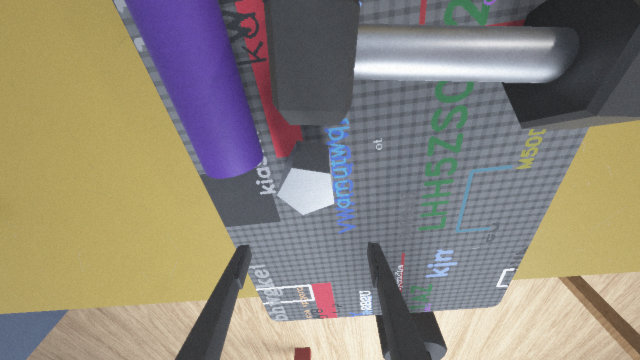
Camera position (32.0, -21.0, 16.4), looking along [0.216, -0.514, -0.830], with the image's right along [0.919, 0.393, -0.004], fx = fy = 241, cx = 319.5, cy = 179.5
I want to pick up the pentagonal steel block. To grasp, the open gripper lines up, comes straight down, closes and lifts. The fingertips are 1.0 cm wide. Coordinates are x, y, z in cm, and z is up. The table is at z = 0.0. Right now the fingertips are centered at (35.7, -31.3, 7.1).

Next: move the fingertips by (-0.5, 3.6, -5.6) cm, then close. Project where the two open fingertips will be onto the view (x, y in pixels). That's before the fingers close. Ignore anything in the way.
(275, 151) and (373, 148)

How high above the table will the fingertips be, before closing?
1.5 cm

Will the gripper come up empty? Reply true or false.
true

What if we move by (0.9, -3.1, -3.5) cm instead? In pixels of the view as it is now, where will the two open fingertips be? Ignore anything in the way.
(263, 241) and (349, 239)

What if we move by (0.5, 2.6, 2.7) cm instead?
(260, 265) and (416, 262)

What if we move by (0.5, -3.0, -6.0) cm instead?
(265, 217) and (343, 215)

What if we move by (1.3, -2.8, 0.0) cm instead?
(259, 281) and (363, 280)

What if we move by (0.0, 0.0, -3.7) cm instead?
(263, 207) and (358, 205)

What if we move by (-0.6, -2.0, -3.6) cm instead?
(248, 224) and (339, 222)

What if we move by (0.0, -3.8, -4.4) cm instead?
(252, 234) and (335, 233)
